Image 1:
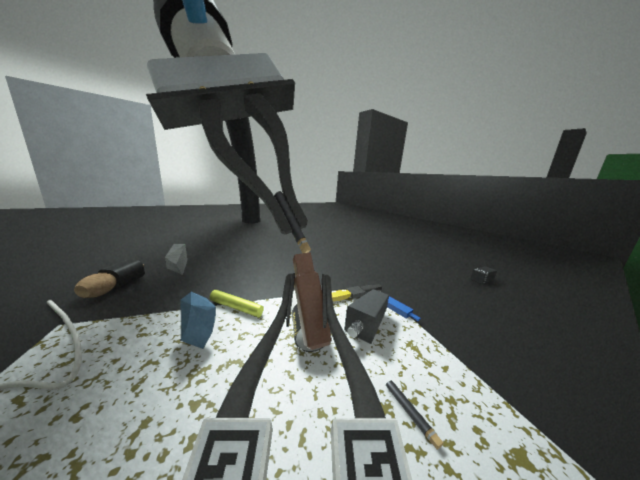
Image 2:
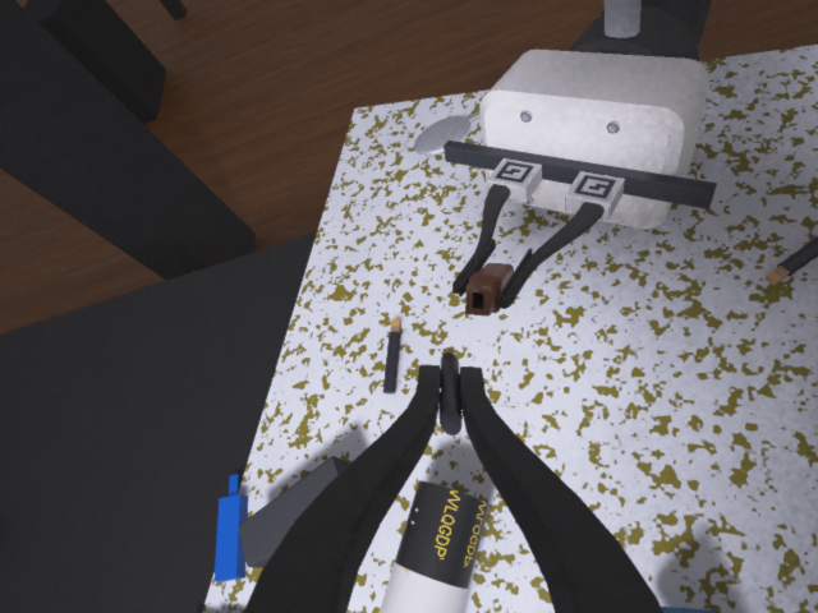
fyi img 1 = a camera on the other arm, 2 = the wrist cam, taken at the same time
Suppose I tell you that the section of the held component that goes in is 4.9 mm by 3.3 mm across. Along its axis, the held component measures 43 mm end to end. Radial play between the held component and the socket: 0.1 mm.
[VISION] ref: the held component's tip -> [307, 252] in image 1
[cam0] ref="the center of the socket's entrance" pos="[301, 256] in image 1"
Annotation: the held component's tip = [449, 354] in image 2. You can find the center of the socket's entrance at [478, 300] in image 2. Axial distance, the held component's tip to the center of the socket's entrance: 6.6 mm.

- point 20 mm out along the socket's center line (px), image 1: [294, 220]
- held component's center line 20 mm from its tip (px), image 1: [292, 224]
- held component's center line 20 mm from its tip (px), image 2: [450, 380]
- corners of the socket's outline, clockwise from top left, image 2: [472, 292], [484, 293], [483, 309], [472, 308]
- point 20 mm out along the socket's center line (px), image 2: [464, 315]
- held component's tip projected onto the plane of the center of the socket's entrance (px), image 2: [454, 348]
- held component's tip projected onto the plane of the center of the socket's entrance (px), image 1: [309, 262]

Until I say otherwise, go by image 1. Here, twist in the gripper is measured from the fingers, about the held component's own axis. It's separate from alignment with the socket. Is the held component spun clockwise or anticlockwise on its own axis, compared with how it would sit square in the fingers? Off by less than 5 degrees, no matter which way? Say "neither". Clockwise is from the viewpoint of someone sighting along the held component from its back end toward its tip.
anticlockwise

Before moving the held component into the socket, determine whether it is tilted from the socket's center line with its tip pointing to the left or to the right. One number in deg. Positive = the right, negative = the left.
+15.1

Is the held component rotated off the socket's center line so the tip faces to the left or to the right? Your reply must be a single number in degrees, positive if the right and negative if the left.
+15.1

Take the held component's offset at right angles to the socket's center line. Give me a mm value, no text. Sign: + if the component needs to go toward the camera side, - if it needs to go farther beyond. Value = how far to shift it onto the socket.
18

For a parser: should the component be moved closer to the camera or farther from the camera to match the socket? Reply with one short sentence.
It should be moved closer to the camera.

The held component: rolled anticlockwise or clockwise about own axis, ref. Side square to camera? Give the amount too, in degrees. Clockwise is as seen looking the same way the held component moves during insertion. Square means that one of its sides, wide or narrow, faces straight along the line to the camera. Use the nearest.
Unclear from this view: somewhere between 6.0 degrees anticlockwise and 61.0 degrees anticlockwise. I'd look again from closer, or from another side.

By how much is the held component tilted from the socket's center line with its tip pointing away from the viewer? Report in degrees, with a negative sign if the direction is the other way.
-0.3

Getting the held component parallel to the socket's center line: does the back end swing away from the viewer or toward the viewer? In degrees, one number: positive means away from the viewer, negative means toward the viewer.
-0.3

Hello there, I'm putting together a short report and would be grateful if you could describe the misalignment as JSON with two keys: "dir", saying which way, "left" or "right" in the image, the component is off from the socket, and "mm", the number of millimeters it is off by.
{"dir": "right", "mm": 3}

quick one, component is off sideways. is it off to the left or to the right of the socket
to the right
